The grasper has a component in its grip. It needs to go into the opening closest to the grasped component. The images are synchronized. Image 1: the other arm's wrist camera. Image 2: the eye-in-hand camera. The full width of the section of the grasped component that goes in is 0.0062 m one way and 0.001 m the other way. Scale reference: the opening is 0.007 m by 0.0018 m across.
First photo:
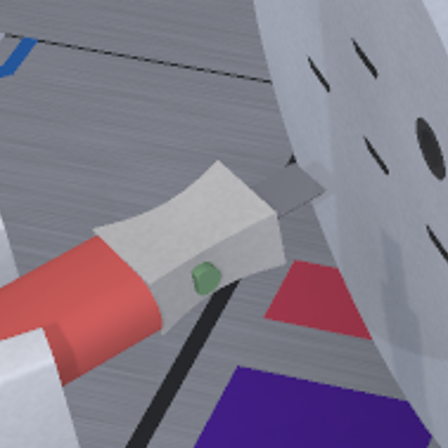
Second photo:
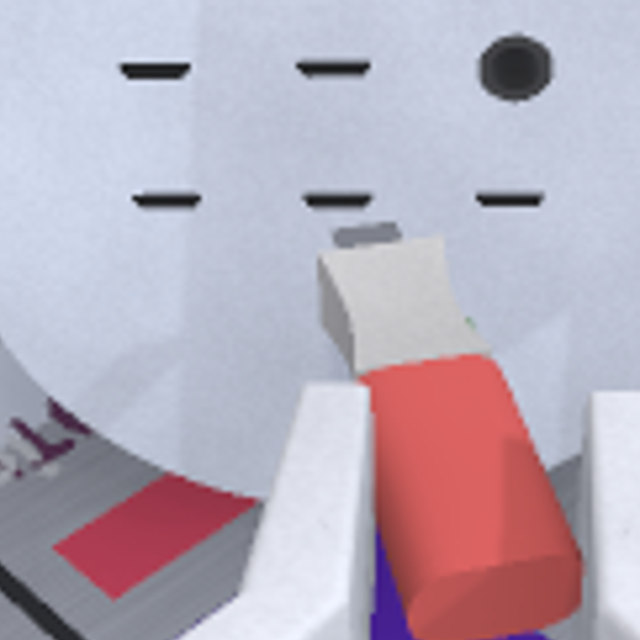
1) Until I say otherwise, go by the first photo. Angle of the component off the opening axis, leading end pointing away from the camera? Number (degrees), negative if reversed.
9
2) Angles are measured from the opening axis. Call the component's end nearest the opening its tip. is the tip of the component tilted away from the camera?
yes
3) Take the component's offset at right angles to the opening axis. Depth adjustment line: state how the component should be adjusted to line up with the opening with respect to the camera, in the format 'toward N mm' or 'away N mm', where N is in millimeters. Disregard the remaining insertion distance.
away 4 mm
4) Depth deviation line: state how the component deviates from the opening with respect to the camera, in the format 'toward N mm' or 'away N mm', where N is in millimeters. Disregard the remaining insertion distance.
toward 4 mm
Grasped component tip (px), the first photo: (310, 178)
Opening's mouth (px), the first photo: (376, 157)
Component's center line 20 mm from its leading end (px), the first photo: (160, 263)
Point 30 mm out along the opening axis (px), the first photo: (131, 245)
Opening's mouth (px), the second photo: (337, 200)
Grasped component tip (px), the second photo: (363, 229)
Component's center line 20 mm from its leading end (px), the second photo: (412, 365)
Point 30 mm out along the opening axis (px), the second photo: (329, 400)
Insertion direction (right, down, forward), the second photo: [-0.06, -0.54, 0.84]
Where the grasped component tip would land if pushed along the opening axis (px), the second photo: (364, 176)
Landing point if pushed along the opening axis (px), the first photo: (384, 152)
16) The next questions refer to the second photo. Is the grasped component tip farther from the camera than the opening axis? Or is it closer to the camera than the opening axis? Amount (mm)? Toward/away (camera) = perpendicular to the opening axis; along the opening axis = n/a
3 mm closer
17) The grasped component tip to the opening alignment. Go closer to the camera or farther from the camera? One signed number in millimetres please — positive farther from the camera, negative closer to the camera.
3
